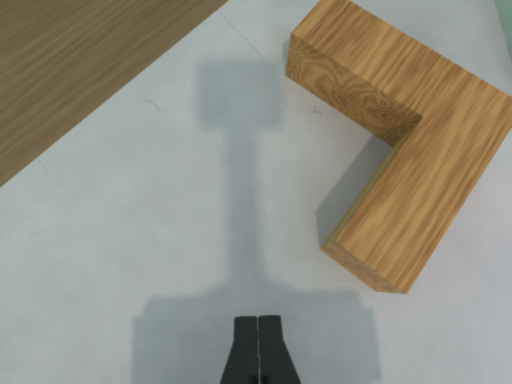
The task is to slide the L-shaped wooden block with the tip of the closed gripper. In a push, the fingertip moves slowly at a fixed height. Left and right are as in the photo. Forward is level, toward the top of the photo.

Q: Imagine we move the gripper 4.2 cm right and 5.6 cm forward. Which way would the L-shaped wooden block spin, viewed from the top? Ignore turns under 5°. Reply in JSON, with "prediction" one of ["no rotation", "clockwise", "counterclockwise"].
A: {"prediction": "no rotation"}
